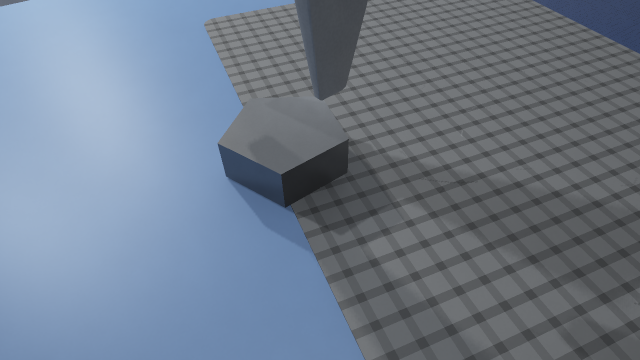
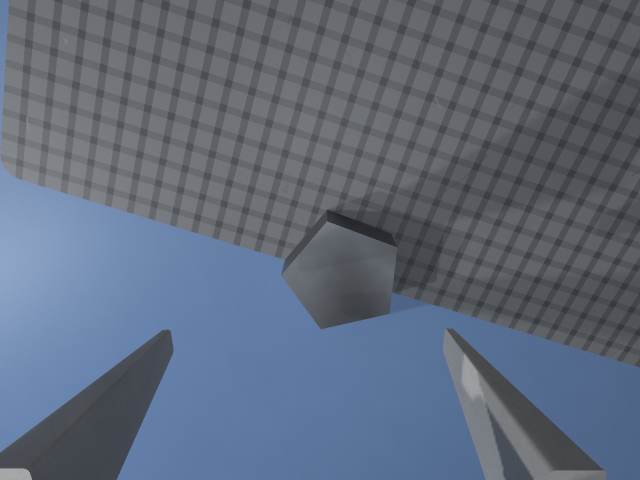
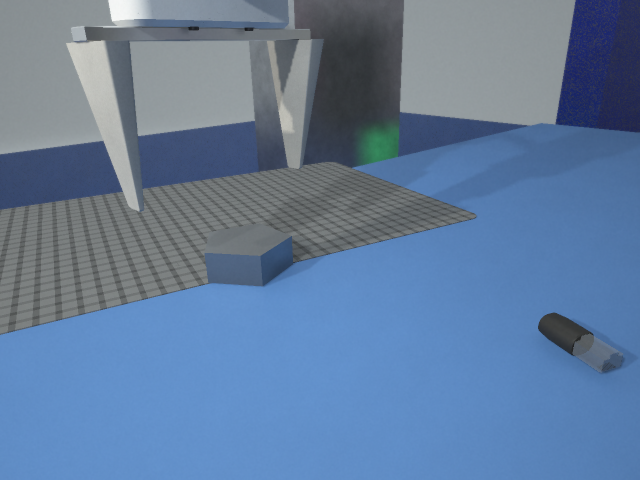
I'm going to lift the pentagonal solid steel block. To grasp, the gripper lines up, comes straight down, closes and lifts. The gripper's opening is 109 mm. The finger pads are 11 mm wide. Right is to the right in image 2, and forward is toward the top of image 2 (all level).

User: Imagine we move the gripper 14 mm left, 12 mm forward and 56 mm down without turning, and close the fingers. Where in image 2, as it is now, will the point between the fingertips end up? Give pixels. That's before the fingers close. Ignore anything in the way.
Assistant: (285, 259)

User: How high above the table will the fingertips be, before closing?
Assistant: 5 mm

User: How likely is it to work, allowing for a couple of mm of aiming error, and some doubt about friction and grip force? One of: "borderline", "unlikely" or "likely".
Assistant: borderline
